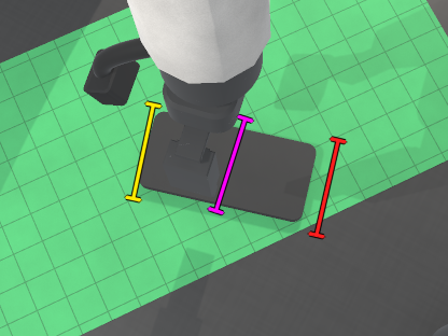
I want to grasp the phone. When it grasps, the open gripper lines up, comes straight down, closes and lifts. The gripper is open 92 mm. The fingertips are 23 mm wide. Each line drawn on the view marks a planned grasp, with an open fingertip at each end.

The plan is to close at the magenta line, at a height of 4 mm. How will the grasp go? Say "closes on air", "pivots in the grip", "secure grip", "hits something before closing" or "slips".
secure grip
